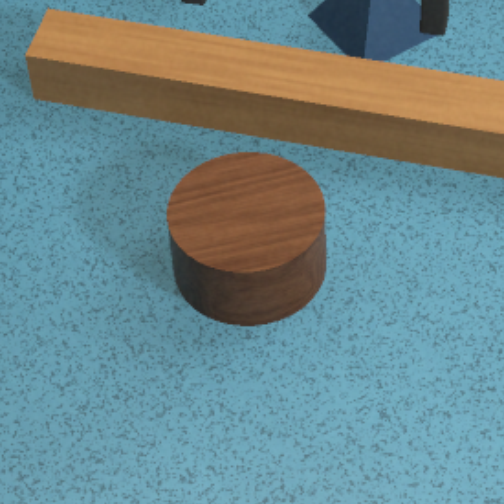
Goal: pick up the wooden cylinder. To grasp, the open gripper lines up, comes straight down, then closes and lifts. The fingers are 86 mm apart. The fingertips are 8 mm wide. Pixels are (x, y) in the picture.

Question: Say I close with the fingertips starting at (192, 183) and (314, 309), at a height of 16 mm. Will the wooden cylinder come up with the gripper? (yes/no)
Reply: yes
